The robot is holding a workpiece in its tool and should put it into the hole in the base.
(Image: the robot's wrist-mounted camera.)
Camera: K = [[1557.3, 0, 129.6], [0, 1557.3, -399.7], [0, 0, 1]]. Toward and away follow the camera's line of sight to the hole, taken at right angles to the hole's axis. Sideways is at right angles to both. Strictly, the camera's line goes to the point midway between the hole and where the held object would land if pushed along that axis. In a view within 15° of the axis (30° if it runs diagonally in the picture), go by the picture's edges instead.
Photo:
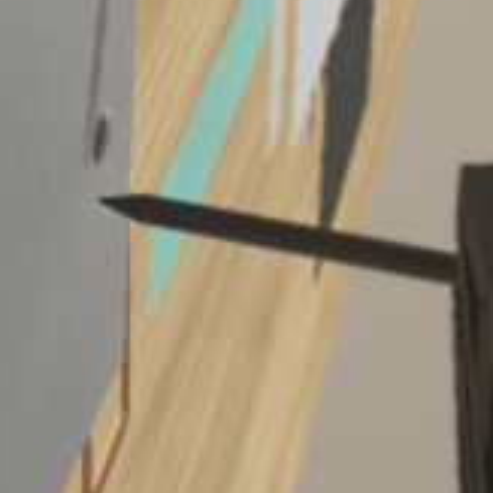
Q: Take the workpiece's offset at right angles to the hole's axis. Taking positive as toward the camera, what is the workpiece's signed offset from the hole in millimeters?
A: +1.7 mm

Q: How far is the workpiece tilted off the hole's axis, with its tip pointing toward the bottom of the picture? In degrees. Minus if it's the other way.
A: 2.3

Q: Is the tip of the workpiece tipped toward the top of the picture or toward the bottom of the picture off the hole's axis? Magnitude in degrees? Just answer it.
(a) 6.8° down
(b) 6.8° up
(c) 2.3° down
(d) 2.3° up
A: c

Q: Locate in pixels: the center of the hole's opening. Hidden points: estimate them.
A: (102, 134)

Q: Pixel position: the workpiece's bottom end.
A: (98, 199)

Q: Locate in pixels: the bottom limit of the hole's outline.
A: (96, 160)

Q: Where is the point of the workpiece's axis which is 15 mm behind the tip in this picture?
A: (332, 245)

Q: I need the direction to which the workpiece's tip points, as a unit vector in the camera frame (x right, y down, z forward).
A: [-0.95, -0.08, 0.29]

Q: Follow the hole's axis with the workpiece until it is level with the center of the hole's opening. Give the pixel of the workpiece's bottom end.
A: (82, 195)
